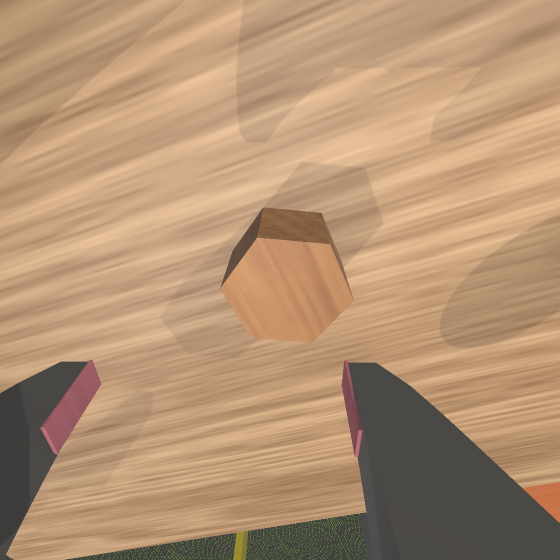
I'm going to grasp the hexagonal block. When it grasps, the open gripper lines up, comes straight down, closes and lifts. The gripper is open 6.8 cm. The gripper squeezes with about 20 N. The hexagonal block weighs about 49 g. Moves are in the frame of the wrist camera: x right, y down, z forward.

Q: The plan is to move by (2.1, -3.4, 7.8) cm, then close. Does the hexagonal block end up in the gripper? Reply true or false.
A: true

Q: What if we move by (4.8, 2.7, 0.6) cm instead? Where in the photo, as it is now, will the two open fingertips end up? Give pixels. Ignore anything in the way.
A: (269, 458) and (502, 460)

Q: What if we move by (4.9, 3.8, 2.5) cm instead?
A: (274, 460) and (470, 462)

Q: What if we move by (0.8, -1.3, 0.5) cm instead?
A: (134, 323) and (367, 323)

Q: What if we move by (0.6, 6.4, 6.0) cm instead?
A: (181, 478) and (332, 480)
